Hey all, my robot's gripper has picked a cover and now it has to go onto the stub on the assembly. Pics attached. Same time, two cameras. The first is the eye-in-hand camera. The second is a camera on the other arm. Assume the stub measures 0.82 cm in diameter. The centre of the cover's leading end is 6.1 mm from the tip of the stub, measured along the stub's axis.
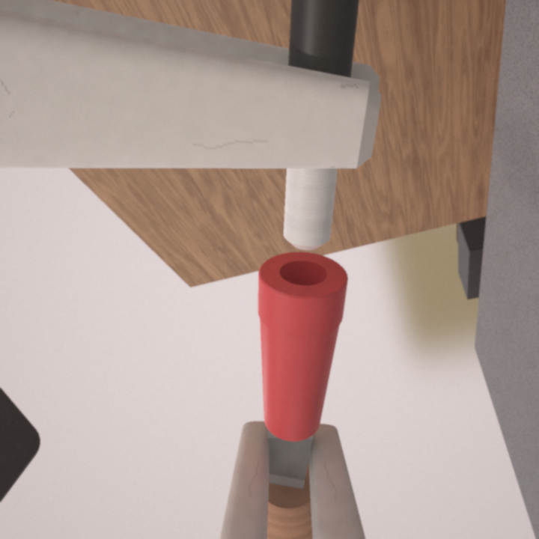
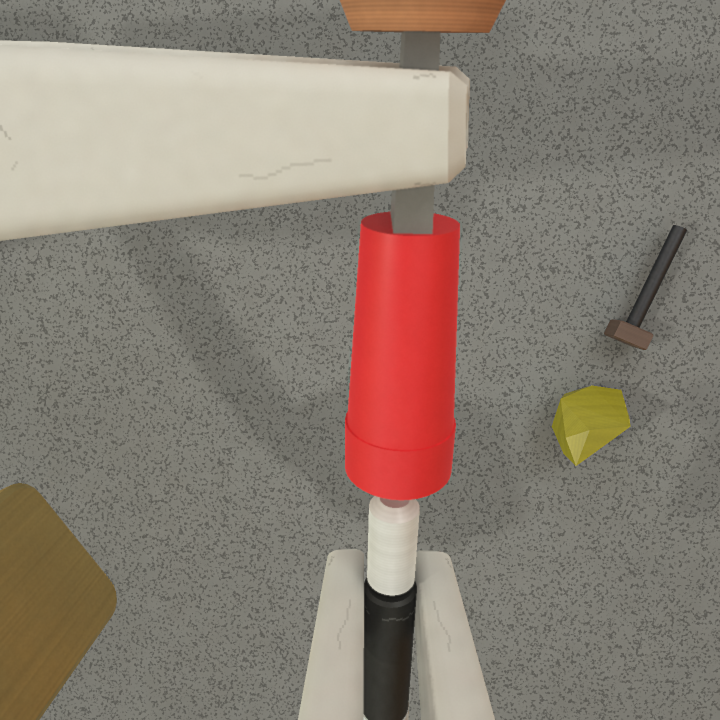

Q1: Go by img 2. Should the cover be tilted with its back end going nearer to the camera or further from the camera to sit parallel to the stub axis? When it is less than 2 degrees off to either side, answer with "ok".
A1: ok
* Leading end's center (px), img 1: (303, 272)
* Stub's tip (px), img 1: (306, 243)
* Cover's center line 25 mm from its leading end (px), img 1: (295, 373)
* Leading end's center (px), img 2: (397, 467)
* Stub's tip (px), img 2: (394, 498)
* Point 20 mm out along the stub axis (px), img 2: (400, 389)
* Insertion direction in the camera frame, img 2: [-0.01, 0.89, 0.45]
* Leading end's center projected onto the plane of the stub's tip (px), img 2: (396, 498)
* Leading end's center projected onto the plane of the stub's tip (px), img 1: (305, 243)
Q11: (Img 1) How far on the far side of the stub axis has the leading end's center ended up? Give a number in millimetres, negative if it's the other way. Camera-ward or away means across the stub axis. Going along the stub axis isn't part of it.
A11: +0.3
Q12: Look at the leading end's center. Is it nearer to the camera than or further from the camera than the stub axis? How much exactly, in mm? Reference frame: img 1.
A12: Further, 0.3 mm
